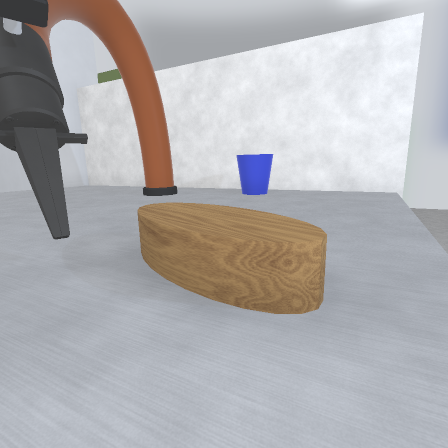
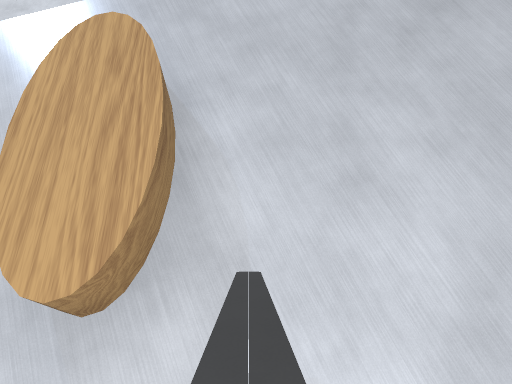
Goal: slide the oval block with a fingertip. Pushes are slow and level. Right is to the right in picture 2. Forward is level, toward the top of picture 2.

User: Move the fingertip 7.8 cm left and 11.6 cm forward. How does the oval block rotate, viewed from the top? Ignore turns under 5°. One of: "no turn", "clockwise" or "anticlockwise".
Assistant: anticlockwise

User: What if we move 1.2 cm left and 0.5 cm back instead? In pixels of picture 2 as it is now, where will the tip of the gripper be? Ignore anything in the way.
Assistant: [224, 285]

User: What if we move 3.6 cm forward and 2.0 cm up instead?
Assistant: [249, 191]

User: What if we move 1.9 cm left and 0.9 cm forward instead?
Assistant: [210, 257]
